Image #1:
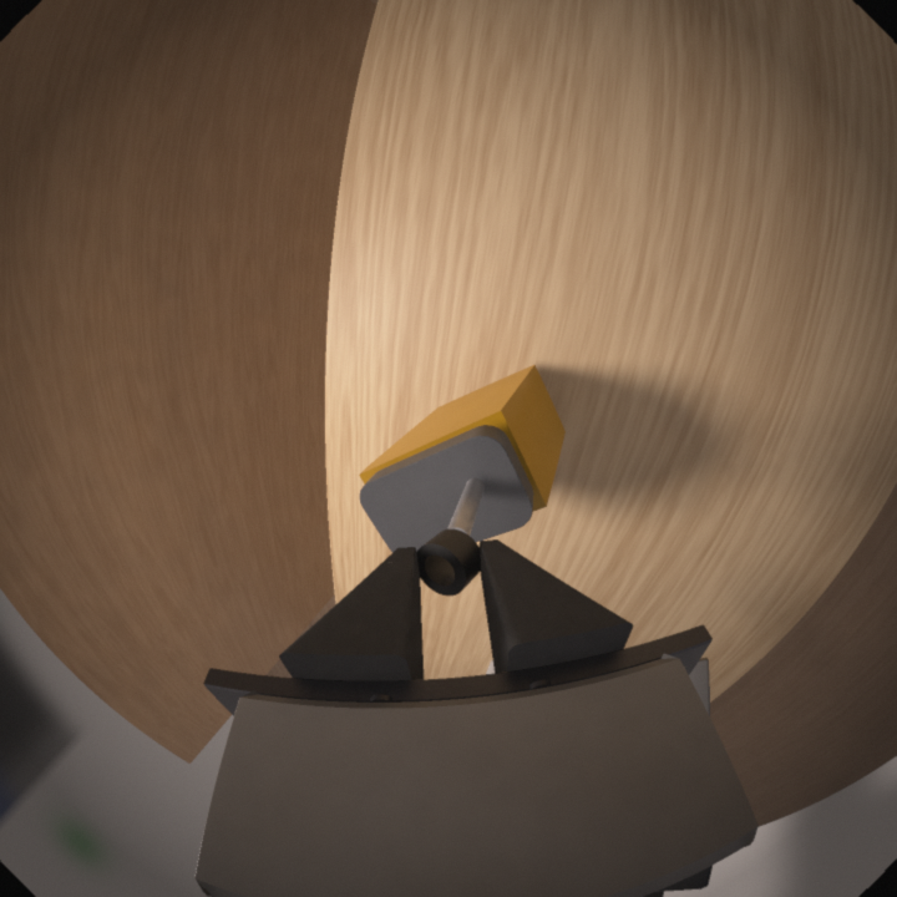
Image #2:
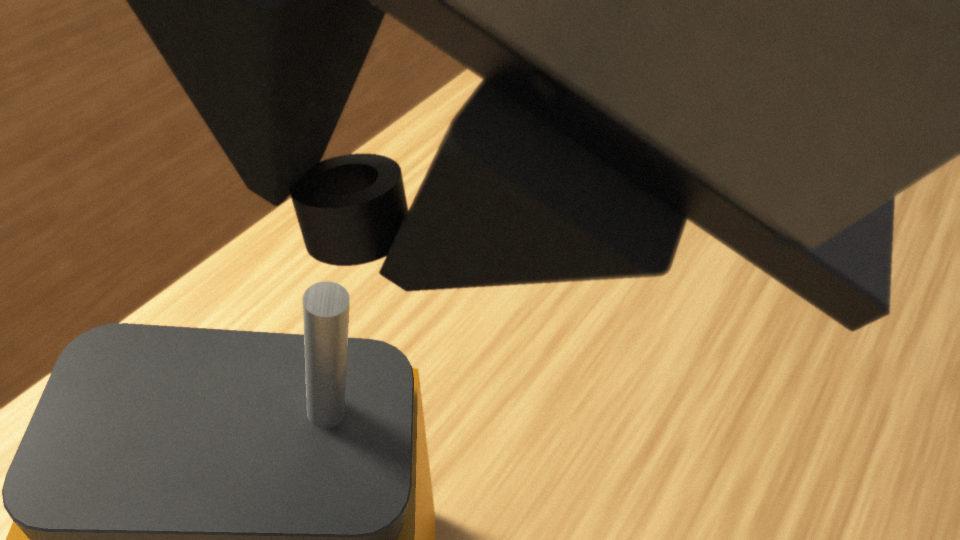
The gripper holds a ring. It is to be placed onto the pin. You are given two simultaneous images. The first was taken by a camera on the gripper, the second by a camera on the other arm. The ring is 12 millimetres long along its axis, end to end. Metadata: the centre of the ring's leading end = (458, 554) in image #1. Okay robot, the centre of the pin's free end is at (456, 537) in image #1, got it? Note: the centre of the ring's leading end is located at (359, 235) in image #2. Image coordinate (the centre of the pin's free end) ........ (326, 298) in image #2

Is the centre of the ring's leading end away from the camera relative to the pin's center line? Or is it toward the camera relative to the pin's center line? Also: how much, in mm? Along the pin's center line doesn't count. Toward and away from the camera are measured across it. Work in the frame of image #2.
1.9 mm away

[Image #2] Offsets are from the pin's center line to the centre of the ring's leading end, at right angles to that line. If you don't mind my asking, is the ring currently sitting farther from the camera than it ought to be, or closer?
farther

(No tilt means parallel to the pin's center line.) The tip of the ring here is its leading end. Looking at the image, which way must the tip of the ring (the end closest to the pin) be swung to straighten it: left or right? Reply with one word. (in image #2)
left

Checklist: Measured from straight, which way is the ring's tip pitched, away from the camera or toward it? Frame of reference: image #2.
The tip is pitched 14° toward the camera.

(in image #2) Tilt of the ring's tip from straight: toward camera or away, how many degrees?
Toward, 14°

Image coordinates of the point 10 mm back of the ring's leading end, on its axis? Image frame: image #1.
(442, 567)

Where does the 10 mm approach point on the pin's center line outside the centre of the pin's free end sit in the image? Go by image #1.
(451, 552)

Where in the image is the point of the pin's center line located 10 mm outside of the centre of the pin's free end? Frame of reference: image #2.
(326, 266)

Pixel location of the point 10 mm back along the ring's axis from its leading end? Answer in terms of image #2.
(348, 189)

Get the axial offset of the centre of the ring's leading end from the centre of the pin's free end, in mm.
16.7

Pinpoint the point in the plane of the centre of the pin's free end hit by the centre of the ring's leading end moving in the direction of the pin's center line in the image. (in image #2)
(355, 292)

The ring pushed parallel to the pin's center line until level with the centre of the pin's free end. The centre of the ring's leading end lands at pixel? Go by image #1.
(466, 528)

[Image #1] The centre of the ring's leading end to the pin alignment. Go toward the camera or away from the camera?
Away

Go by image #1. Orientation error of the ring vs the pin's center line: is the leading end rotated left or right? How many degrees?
19° right
